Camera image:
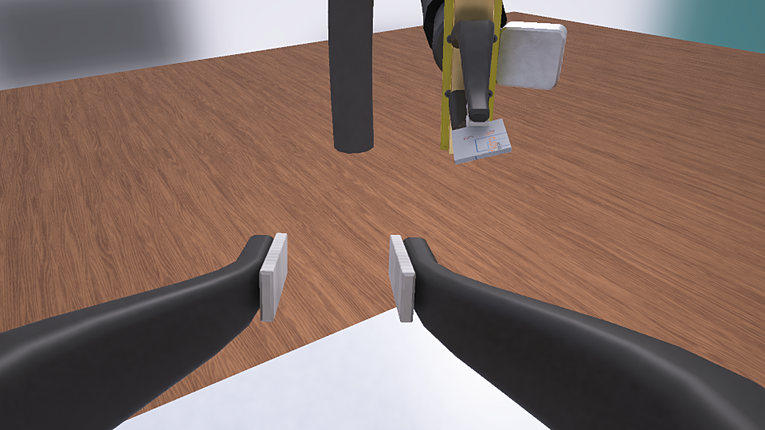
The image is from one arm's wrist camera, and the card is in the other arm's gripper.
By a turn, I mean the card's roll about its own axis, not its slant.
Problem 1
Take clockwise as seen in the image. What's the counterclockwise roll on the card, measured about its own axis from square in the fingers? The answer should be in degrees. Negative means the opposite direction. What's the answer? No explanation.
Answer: 15
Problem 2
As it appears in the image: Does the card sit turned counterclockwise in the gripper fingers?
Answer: Yes
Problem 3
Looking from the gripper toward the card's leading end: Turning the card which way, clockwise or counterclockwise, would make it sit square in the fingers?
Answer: Counterclockwise
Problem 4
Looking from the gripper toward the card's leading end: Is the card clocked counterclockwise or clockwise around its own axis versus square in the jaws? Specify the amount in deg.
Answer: Clockwise, 15°
